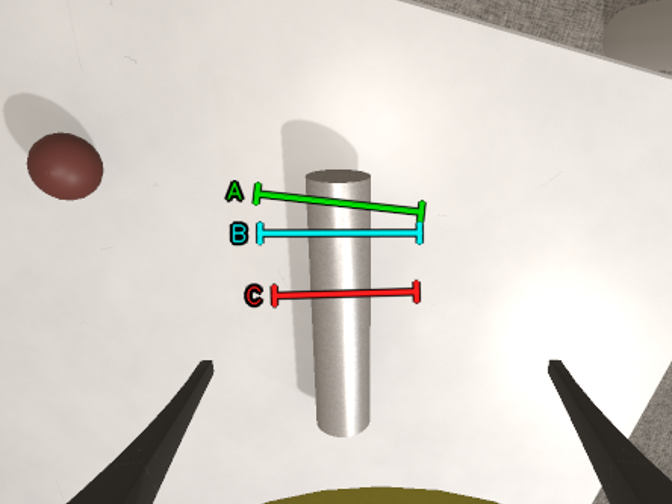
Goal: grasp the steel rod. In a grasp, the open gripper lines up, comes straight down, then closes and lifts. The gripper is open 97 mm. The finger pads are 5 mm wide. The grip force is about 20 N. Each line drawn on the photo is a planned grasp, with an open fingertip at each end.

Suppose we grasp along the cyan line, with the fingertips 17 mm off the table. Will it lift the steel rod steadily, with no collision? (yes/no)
no
